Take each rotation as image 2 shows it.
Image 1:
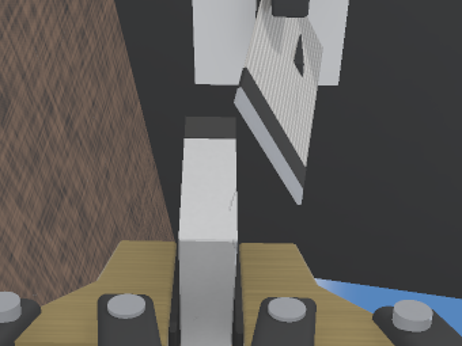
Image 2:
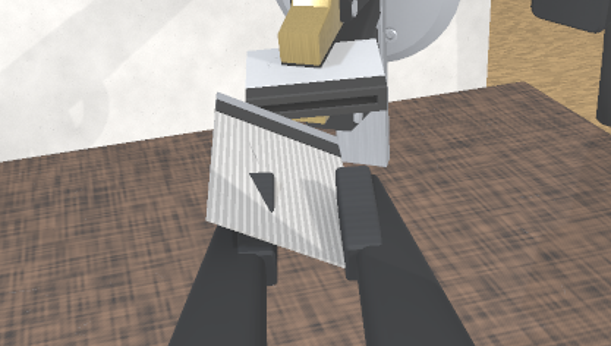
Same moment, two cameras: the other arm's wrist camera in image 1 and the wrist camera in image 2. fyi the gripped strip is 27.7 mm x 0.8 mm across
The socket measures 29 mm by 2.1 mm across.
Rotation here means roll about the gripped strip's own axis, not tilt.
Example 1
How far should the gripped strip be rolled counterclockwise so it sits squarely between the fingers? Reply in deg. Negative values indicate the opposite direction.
27

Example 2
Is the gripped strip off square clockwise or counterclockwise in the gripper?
Clockwise
